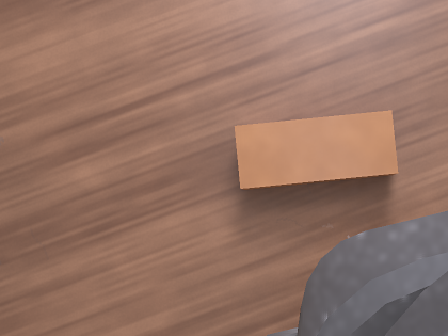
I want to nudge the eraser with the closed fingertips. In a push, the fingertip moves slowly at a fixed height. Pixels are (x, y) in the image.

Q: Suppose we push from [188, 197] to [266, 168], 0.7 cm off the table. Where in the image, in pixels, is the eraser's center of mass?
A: [316, 151]

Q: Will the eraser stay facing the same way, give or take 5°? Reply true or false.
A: true
